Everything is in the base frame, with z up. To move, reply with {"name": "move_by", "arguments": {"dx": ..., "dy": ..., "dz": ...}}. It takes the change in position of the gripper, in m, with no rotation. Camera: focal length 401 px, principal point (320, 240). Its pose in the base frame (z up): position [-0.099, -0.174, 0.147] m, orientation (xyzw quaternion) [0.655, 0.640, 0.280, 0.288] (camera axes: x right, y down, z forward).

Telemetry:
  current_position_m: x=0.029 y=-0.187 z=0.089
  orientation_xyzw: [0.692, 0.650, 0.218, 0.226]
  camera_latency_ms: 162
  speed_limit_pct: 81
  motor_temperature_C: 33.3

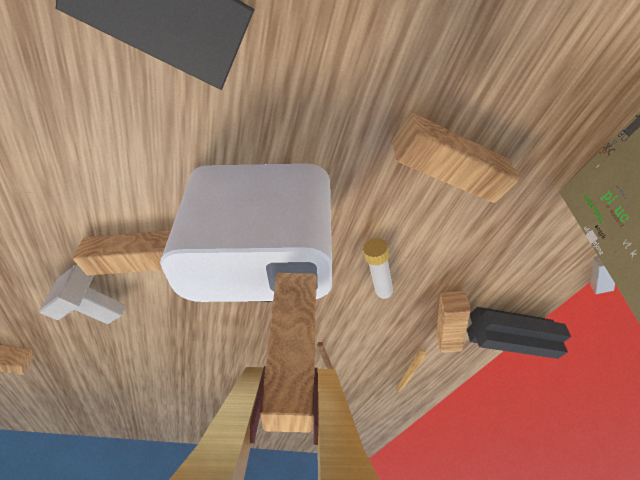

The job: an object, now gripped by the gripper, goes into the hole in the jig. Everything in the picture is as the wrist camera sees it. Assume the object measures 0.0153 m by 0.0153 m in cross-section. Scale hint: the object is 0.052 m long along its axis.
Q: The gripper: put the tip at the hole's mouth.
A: {"name": "move_by", "arguments": {"dx": -0.001, "dy": -0.002, "dz": -0.003}}
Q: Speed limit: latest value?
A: 81%
